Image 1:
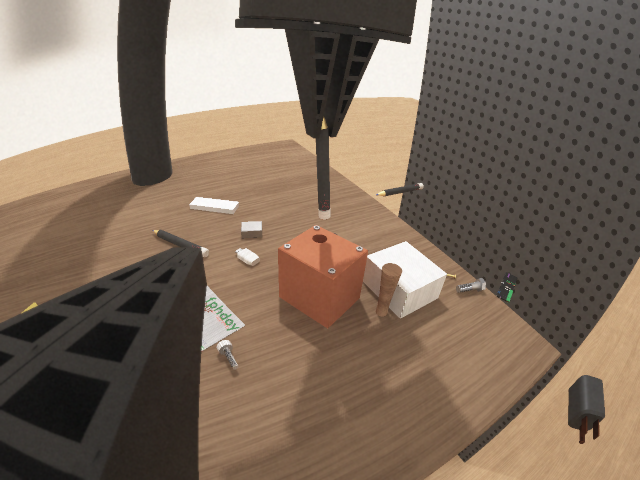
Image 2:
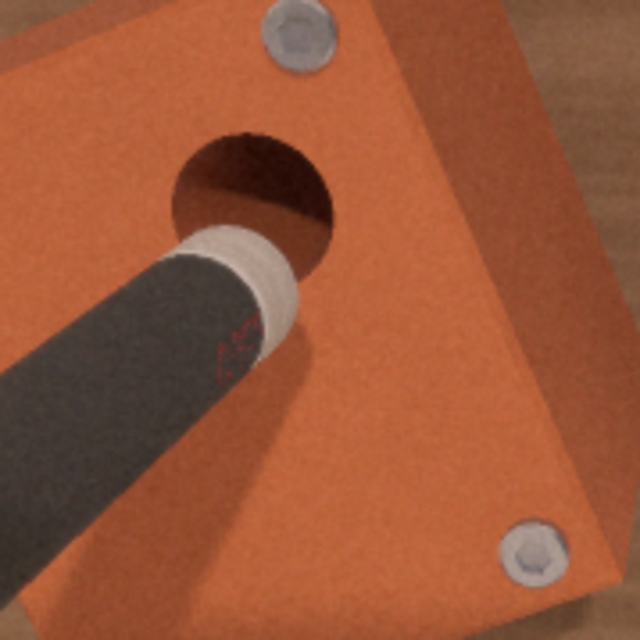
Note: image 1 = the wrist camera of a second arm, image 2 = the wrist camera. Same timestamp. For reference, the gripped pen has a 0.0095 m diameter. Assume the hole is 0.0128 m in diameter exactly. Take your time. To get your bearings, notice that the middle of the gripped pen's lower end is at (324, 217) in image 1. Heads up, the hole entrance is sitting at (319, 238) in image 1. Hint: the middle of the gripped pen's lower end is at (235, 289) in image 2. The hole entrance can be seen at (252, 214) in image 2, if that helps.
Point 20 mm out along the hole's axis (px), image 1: (321, 218)
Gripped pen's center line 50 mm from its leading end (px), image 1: (322, 160)
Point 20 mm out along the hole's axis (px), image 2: (192, 285)
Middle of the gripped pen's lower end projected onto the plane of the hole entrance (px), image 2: (293, 215)
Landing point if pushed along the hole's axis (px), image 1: (323, 237)

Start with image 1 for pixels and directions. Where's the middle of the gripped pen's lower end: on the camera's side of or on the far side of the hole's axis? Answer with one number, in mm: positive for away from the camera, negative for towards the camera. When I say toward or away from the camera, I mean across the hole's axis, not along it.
2

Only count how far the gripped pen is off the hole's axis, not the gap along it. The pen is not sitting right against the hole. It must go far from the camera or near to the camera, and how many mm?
Near to the camera, by 2 mm.

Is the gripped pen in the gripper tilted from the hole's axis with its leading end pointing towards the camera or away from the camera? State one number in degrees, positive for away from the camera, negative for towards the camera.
1

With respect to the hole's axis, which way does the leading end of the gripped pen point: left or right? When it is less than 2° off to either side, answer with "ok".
Right

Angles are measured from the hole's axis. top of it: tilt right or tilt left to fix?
right

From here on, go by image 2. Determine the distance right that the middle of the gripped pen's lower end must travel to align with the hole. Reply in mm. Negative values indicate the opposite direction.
-3

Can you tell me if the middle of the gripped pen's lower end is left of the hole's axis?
No

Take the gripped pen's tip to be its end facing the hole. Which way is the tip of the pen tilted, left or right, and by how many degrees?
Right, 5 degrees
